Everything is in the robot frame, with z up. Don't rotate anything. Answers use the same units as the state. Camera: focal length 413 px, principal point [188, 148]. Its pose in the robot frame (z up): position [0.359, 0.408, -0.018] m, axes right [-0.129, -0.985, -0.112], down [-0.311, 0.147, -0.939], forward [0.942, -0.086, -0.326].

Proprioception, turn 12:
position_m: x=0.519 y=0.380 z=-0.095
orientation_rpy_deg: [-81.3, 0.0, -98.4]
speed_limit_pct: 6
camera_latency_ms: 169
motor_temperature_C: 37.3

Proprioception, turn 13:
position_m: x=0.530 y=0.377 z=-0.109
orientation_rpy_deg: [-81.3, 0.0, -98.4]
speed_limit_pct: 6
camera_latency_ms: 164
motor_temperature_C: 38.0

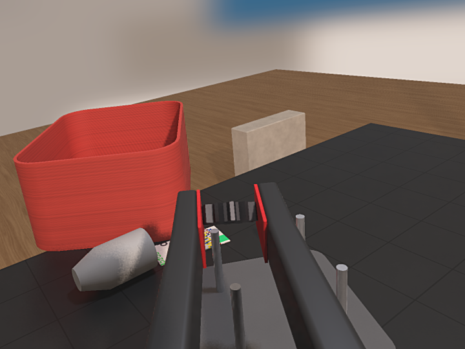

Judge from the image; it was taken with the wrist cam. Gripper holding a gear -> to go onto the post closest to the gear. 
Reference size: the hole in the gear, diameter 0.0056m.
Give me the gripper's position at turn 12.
x=0.519 y=0.380 z=-0.095

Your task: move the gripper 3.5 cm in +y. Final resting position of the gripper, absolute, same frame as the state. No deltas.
x=0.530 y=0.412 z=-0.109

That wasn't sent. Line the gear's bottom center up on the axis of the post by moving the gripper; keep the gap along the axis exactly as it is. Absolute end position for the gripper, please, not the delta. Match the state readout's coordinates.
x=0.530 y=0.377 z=-0.109
